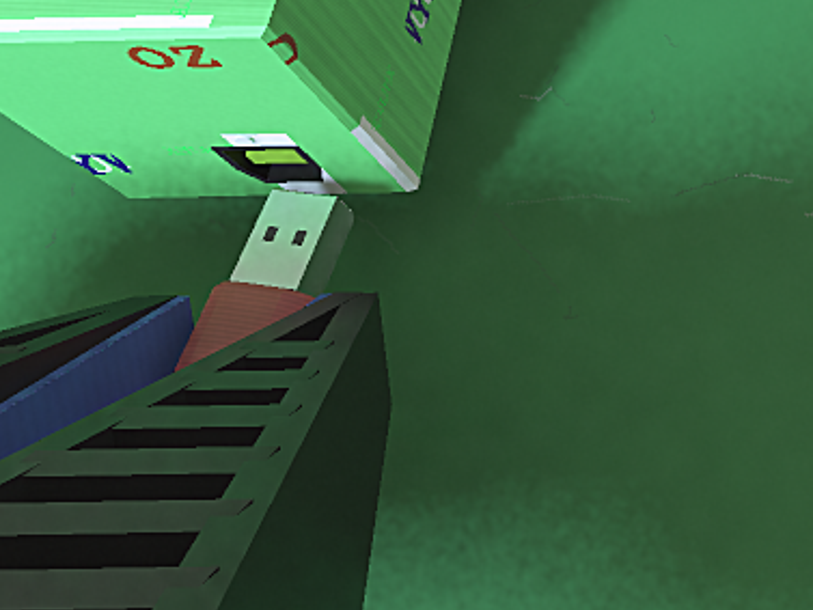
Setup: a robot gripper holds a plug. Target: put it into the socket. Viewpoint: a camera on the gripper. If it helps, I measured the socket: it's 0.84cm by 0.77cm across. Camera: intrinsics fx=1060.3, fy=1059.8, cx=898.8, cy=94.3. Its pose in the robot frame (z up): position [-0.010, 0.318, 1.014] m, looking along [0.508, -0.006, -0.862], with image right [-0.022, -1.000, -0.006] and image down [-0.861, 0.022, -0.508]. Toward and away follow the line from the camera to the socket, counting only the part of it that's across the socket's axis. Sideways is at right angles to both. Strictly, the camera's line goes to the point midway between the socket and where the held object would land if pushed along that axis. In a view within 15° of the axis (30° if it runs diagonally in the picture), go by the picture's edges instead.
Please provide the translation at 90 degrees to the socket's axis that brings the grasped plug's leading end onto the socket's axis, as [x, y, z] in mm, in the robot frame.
[0.0, 4.8, 3.4]

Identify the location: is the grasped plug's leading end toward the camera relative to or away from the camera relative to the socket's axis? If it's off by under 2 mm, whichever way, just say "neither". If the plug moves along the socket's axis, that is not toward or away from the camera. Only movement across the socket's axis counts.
neither

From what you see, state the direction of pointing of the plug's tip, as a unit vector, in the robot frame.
[0.99, -0.16, 0.02]

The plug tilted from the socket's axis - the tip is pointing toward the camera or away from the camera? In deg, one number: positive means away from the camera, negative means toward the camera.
-5.6

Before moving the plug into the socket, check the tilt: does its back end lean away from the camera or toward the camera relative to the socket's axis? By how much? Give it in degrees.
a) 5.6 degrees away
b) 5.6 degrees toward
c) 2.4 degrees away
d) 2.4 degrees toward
a

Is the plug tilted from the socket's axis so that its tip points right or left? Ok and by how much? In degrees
Right, 7.2 degrees

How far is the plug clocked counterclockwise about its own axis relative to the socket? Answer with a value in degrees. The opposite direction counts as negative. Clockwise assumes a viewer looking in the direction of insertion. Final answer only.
-0.5

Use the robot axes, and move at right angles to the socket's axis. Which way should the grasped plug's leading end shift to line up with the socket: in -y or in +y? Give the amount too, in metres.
+y, 0.0048 m

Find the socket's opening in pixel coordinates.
[274, 164]

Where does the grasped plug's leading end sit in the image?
[319, 203]

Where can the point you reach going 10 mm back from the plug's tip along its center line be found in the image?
[285, 281]

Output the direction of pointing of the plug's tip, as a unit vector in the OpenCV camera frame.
[0.14, -0.86, 0.49]

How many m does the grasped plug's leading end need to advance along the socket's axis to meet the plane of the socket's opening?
0.0038 m

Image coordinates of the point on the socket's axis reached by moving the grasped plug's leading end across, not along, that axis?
[266, 192]

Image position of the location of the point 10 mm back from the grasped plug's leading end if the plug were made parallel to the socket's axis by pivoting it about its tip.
[297, 281]

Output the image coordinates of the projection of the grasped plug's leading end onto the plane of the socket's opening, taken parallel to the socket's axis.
[327, 176]
